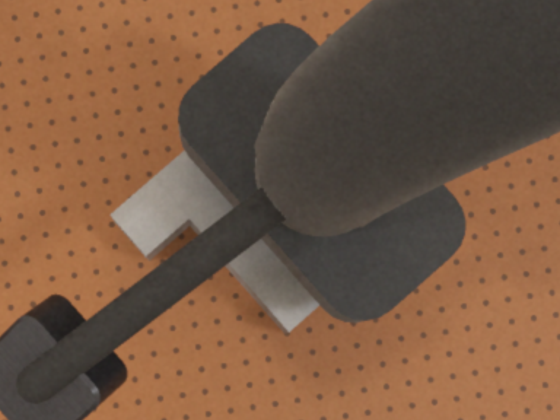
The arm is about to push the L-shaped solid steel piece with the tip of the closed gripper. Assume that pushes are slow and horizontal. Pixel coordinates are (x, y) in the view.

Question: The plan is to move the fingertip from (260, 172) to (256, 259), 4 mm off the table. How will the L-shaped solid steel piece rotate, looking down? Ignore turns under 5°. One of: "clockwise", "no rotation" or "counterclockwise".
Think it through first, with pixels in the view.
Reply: In the view, it goes mostly down.
The center of mass is at (220, 235).
The push's line passes right of the center of mass.
Pushing down, right of the center of mass, turns it clockwise.
Answer: clockwise
